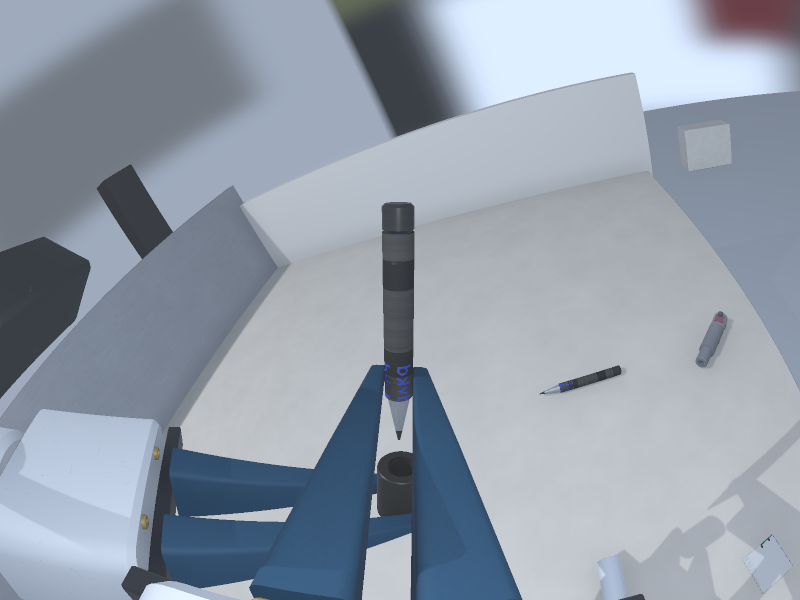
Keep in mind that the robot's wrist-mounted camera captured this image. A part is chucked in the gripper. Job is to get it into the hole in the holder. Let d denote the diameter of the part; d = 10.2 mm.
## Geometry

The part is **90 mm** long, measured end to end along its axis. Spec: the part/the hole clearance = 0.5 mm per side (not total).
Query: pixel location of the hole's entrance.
(401, 466)
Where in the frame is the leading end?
(399, 439)
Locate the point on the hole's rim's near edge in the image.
(401, 476)
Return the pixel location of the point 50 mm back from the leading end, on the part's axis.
(398, 324)
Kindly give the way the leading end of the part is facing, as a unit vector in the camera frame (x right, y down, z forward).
[0.00, 0.94, 0.33]
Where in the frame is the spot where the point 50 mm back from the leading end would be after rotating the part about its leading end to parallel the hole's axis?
(404, 324)
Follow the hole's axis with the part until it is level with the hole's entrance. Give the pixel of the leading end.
(398, 443)
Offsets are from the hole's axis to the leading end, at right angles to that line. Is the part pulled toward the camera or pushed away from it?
pushed
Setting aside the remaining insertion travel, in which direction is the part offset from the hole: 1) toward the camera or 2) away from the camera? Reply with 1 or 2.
2
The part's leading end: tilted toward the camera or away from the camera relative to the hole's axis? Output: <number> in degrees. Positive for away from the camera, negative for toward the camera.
0
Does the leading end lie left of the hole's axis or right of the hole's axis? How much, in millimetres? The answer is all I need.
left, 1.6 mm
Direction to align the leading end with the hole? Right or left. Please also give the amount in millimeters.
right, 1.6 mm
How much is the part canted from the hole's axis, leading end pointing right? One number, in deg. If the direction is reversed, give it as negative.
2
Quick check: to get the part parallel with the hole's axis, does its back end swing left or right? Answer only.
right
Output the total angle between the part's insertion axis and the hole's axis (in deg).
2°
